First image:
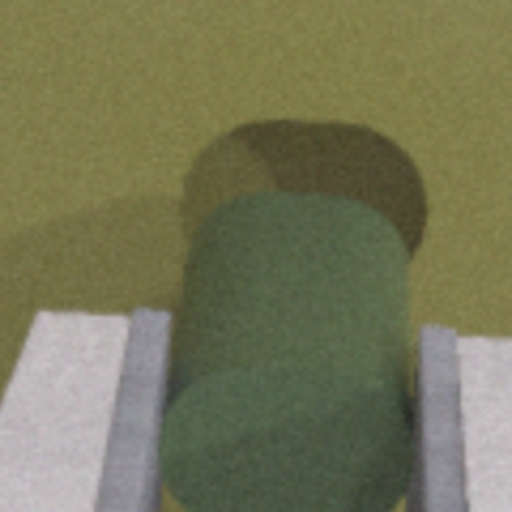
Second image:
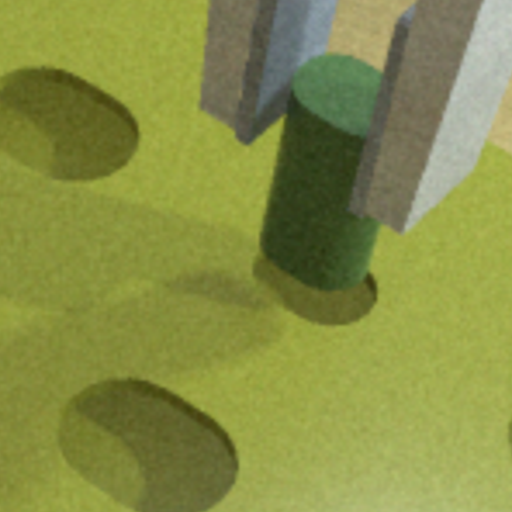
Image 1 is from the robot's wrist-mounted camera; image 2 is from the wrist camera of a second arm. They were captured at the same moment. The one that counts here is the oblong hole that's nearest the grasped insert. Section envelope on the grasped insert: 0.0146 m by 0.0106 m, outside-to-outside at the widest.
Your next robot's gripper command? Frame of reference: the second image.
Twist the grasped insert 2° counterclockwise, as seen from its tail end. Shift the grasped insert 0.9 mm right and 1.3 mm farther from the camera. Then guide it straight in.
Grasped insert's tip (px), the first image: (297, 270)
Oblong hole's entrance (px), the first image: (303, 209)
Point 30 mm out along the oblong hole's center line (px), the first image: (293, 394)
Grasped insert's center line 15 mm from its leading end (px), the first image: (291, 363)
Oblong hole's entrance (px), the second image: (314, 279)
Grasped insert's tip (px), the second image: (314, 250)
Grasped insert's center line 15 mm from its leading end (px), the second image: (334, 169)
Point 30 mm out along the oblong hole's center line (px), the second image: (355, 116)
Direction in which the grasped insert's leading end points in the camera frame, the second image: [0.04, 0.56, 0.83]
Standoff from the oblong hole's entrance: 6.9 mm
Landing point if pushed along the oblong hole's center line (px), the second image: (305, 285)
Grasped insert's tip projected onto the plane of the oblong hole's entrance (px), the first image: (299, 231)
